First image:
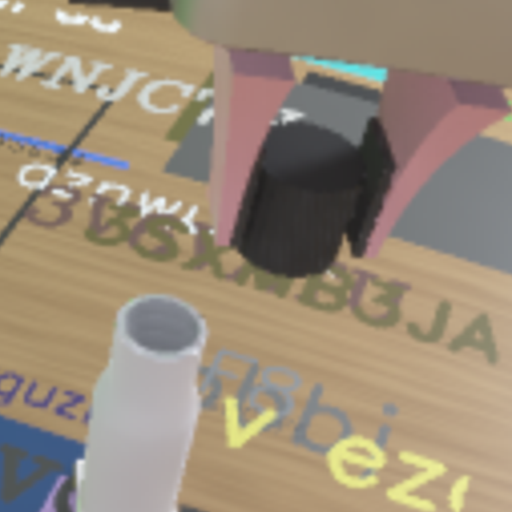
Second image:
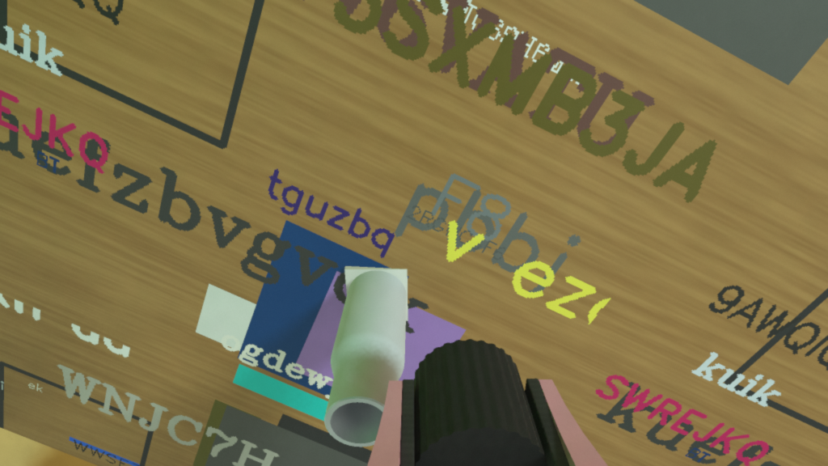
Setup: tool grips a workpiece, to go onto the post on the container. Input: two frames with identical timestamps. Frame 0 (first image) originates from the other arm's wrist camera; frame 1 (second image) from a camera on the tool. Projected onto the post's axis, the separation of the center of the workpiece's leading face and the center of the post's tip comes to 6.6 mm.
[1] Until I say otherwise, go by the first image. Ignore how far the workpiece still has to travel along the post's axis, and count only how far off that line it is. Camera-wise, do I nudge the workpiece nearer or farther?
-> nearer

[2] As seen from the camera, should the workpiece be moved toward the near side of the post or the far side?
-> near

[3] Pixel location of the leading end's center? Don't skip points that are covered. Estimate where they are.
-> (284, 240)

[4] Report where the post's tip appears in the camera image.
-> (161, 325)

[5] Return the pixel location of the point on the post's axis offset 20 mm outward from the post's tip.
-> (177, 248)

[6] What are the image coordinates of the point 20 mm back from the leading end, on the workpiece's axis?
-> (307, 164)

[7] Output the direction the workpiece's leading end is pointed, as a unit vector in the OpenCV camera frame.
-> [-0.21, 0.60, 0.77]

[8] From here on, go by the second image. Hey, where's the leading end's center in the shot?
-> (466, 381)

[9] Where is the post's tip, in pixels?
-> (359, 423)

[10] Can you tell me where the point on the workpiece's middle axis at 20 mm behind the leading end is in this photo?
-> (478, 463)

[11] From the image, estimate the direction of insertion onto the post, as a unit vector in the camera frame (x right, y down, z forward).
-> [0.00, -0.42, 0.91]

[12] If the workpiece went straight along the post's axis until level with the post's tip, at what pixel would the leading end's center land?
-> (462, 360)

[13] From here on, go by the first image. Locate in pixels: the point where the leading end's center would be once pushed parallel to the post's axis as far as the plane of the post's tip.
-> (276, 263)

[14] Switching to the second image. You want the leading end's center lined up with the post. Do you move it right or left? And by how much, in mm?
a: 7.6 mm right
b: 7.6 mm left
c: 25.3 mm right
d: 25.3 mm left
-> d

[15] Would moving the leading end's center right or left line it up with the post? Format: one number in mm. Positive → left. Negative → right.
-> 25.3
